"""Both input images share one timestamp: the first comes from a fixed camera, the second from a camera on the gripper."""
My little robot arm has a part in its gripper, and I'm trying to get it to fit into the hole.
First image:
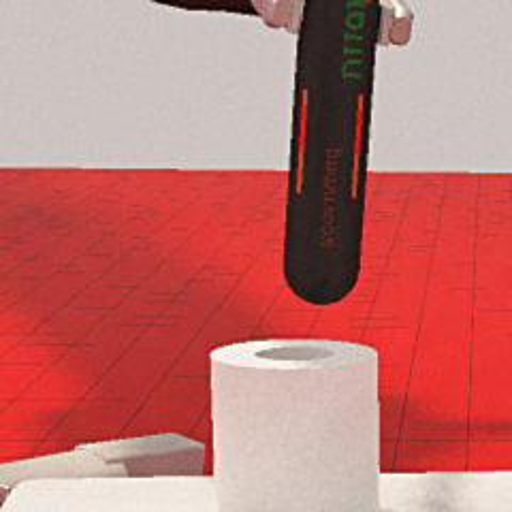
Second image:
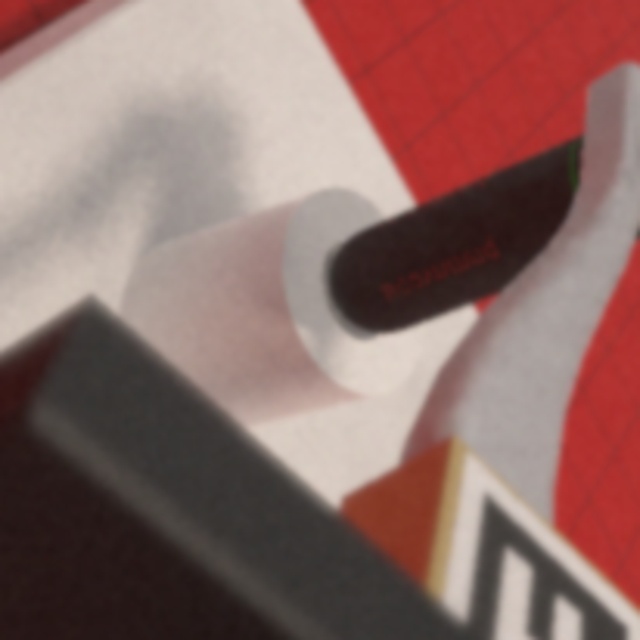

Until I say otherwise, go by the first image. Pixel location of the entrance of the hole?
[294, 353]
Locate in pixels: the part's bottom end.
[318, 304]
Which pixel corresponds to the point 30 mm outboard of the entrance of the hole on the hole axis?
[288, 143]
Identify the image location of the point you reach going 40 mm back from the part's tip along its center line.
[337, 29]
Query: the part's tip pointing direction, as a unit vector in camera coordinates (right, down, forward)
[-0.11, 0.97, 0.22]
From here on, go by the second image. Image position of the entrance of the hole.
[357, 289]
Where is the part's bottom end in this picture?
[345, 295]
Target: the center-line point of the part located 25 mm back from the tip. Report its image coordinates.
[534, 217]
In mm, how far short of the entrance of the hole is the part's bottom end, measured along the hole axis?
6 mm
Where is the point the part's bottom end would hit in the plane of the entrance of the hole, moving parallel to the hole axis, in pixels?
[302, 308]
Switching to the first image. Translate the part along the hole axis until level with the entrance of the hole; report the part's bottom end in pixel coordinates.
[319, 342]
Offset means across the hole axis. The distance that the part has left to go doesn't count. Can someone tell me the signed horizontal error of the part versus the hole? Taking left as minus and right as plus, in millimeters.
+4 mm
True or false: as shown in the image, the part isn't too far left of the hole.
True
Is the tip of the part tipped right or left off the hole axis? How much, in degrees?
Left, 5 degrees
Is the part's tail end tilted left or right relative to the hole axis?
Right
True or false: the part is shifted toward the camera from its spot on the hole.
False
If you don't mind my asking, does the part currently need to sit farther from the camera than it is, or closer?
closer
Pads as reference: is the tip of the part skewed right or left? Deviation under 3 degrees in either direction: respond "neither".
neither
